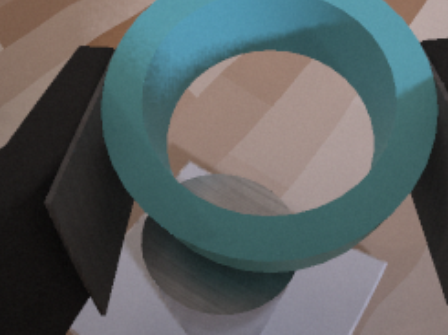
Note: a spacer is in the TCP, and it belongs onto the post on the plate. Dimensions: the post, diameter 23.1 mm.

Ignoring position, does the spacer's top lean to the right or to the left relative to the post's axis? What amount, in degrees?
Left, 4°
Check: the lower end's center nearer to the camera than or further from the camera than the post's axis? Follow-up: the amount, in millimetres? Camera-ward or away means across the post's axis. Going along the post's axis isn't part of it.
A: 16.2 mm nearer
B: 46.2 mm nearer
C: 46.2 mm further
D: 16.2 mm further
D
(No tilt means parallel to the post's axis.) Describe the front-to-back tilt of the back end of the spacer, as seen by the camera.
Leaning toward the camera
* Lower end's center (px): x=270, y=137
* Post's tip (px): x=220, y=241
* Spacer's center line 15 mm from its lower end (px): x=269, y=98
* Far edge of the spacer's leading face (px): x=277, y=24
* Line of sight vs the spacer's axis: 20°
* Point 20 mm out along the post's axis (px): x=220, y=190
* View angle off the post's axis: 17°
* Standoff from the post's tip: 5.4 mm
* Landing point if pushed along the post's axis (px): x=267, y=153
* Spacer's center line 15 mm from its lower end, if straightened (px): x=279, y=82
